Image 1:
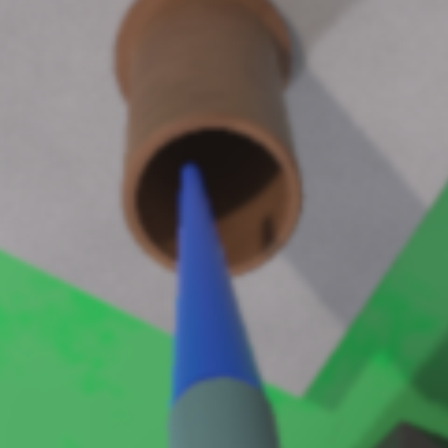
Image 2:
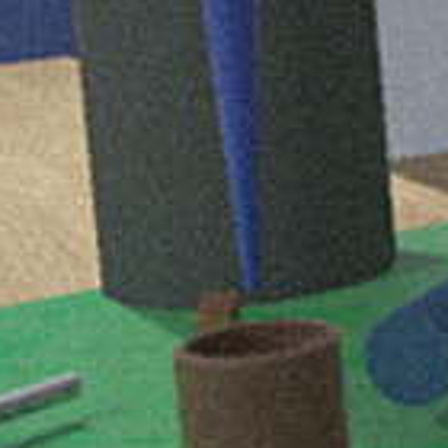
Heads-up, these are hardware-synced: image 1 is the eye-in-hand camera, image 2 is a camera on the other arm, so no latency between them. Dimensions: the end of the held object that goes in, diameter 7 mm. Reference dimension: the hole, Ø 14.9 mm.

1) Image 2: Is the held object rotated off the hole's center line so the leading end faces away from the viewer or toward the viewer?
away
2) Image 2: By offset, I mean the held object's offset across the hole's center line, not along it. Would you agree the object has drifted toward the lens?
No
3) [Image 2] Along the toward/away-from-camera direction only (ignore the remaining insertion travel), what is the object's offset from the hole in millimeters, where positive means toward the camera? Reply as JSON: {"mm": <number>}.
{"mm": -5.0}
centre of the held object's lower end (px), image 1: [190, 172]
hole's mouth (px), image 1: [212, 199]
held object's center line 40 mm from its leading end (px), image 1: [219, 408]
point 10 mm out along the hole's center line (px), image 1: [215, 244]
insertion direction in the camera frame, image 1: [-0.02, -0.32, 0.95]
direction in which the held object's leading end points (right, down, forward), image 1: [-0.05, -0.35, 0.94]
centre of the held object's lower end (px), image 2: [252, 289]
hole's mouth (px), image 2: [256, 339]
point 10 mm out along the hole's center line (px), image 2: [247, 245]
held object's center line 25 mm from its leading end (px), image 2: [235, 58]
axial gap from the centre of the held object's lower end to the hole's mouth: 4.3 mm
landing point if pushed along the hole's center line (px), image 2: [256, 328]
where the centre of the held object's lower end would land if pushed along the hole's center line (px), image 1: [189, 155]
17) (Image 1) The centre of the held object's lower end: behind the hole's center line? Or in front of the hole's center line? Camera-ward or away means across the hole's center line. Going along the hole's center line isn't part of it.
in front
